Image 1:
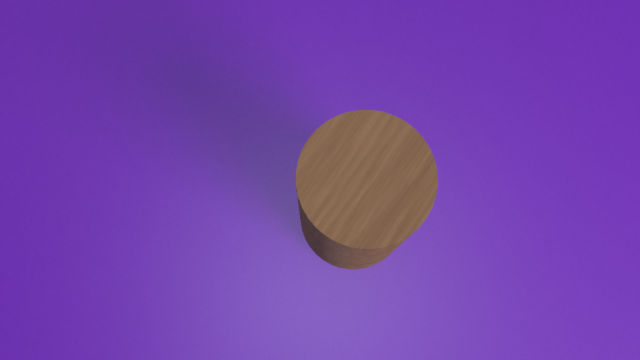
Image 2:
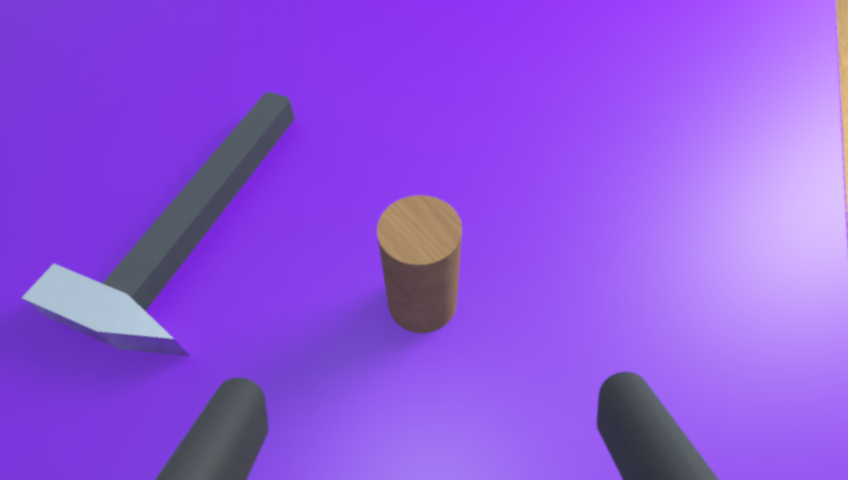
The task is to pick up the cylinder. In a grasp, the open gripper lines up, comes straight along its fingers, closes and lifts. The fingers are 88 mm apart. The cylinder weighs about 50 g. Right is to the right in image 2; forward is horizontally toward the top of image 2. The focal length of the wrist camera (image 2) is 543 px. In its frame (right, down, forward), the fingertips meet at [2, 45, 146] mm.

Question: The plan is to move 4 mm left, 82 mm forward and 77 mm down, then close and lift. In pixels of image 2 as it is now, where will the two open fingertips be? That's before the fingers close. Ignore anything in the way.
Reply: [330, 284] and [517, 281]

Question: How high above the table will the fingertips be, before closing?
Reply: 49 mm

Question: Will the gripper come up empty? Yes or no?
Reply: Yes

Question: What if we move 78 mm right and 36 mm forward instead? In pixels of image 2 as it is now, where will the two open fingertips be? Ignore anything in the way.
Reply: [541, 289] and [831, 284]

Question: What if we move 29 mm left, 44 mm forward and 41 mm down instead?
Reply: [238, 327] and [471, 323]
